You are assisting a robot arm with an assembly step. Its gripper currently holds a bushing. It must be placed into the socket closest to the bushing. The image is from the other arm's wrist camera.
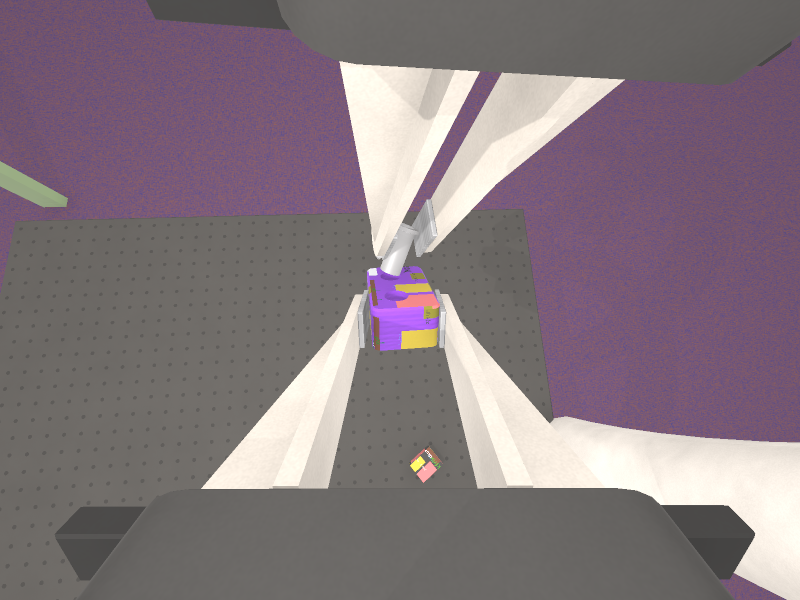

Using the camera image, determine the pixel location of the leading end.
[390, 271]
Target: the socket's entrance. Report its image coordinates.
[390, 276]
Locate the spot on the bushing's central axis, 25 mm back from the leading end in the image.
[406, 227]
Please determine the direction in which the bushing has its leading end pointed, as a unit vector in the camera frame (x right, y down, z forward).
[-0.34, 0.88, 0.32]
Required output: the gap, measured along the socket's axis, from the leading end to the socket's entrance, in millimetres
2.1 mm
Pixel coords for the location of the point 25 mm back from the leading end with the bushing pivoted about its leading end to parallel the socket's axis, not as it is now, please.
[389, 225]
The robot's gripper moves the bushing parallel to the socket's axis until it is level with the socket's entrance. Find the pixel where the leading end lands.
[390, 275]
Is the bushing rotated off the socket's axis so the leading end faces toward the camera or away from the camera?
toward
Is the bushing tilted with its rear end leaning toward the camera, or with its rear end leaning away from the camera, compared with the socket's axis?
away
